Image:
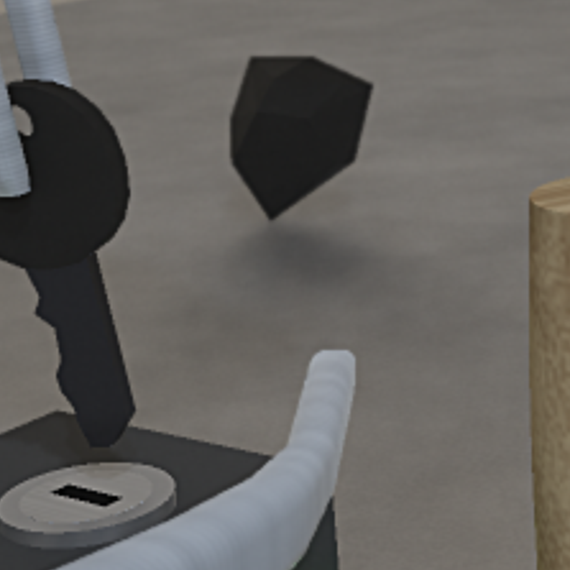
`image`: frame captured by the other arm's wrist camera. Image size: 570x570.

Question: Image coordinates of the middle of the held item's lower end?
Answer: (105, 443)

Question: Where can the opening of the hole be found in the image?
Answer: (86, 495)

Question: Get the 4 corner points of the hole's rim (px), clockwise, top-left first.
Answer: (49, 493), (68, 484), (123, 498), (105, 507)

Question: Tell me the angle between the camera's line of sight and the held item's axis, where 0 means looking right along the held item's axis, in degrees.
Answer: 70

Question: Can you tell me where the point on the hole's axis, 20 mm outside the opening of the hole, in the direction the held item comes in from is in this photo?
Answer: (63, 314)

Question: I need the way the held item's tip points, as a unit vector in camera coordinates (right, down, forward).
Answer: [0.18, 0.94, 0.28]

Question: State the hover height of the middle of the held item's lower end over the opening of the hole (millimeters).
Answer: 5.1

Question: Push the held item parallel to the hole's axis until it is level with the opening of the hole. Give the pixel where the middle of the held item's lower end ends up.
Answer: (110, 487)

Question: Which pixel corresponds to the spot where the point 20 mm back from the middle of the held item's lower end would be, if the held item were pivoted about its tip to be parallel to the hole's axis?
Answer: (83, 260)

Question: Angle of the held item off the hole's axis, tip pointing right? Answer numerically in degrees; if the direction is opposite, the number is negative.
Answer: 7

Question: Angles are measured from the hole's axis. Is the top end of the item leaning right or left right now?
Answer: Left

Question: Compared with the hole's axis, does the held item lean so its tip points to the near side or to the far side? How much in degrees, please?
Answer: 0°

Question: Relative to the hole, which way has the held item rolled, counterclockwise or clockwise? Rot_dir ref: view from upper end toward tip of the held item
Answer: counterclockwise

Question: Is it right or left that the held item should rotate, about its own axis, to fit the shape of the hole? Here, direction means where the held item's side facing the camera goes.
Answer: left

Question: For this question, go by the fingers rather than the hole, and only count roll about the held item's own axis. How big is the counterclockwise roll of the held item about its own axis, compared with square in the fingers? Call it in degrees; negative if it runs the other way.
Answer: 18

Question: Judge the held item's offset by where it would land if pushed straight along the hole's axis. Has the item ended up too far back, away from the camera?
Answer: Yes
